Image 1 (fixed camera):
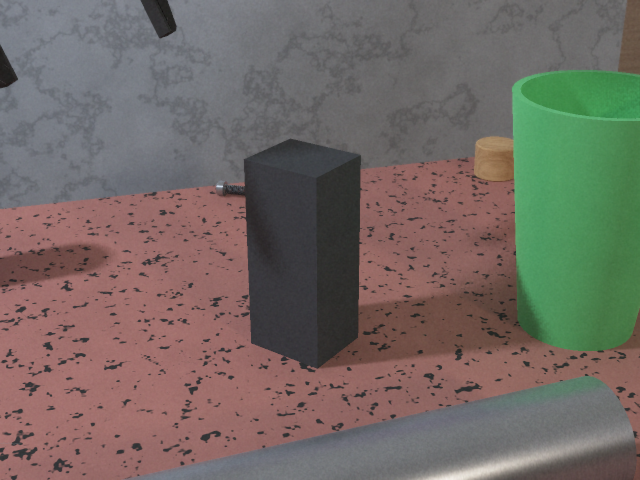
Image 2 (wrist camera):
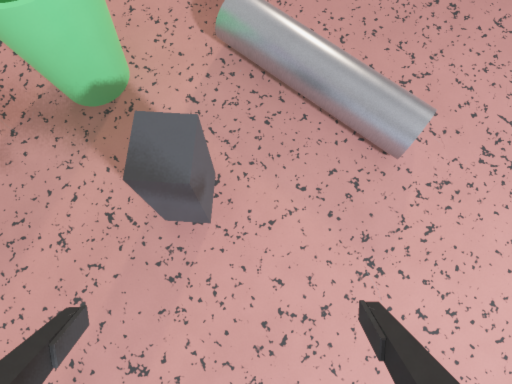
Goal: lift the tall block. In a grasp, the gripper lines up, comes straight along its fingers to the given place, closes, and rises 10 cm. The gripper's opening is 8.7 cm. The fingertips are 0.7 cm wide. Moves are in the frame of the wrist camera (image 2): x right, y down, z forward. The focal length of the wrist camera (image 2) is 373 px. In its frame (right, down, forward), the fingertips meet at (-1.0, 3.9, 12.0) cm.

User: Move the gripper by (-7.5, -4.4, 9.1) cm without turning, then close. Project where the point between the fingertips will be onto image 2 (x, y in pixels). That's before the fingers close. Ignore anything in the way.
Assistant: (105, 183)

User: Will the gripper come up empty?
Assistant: Yes
